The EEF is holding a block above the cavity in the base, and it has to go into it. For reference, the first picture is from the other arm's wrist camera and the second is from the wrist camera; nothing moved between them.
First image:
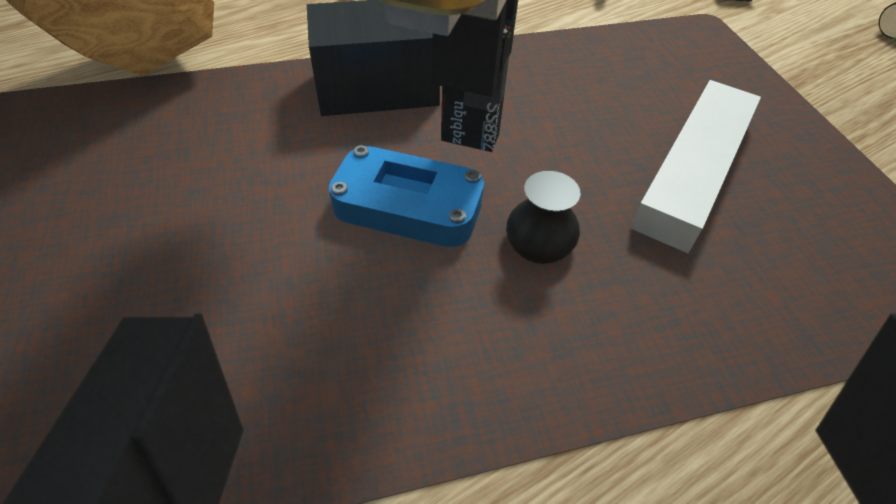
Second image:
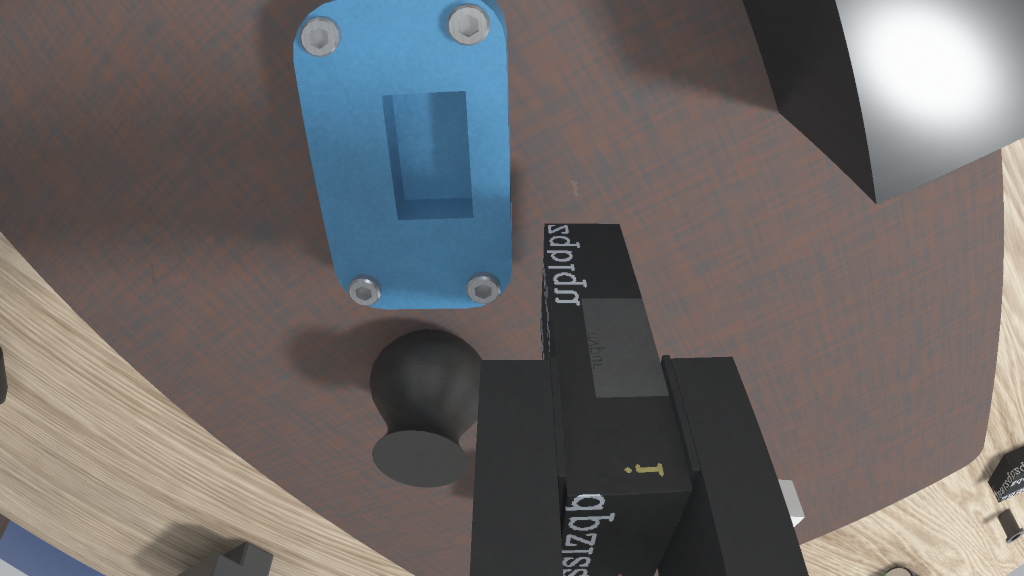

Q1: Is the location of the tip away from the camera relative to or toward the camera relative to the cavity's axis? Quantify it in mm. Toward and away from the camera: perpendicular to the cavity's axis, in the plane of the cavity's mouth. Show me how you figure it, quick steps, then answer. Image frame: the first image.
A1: The first image: tip at (470, 137), cavity at (405, 176)
The second image: tip at (577, 278), cavity at (429, 158)
Let g be the gap along the axis, d the offset away from the first image's camera, and s the offset to the right in the first image
s ≈ 26.6 mm
In the first image it looks 15.7 mm out along the axis: 0.72 g + 0.69 d - 0.05 s = 15.7
In the second image it looks 11.9 mm out along the axis: 0.42 g - 0.55 d + 0.72 s = 11.9
Solving: g = 6.4 mm, d = 18.0 mm
So: Away, 18.0 mm
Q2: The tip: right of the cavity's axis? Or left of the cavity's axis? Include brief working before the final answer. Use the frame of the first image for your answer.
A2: Tip at (470, 137), cavity at (405, 176)
Gap along the axis ≈ 6.3 mm
Pushed straight in, it lands at (469, 148)
Its miss has a component of 63.1 px right
Scale that way ≈ 2.37 px/mm
Offset = 63.1 / 2.37 = 26.6 mm
So: Right
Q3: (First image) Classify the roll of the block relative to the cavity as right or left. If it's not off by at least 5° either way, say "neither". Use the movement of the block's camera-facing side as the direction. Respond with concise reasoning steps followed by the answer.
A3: Across its tip, its midline runs from (445, 131) to (495, 143)
Matched to the cavity, that would run from (445, 132) to (495, 142)
So it's rolled about 1° left
So: neither
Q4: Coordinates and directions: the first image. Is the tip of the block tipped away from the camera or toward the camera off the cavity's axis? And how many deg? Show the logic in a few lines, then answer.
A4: If it were straight, the block would be seen about 50° from end-on
It's seen about 50° from end-on
Its tail end leans 50 - 50 = 0°
So: 0°
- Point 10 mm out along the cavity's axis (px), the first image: (404, 158)
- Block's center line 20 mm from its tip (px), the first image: (473, 98)
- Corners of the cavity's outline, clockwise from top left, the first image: (384, 160), (437, 172), (427, 194), (373, 181)
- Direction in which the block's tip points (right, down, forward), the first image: [-0.03, 0.63, 0.77]
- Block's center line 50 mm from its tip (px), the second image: (614, 535)
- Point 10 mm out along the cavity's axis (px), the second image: (421, 185)
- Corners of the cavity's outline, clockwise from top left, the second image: (381, 95), (465, 90), (473, 218), (398, 220)
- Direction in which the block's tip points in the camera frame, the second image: [0.00, -0.59, 0.80]
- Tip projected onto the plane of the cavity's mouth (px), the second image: (574, 258)
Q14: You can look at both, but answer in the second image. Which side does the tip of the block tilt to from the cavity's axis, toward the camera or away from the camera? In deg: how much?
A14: 0°
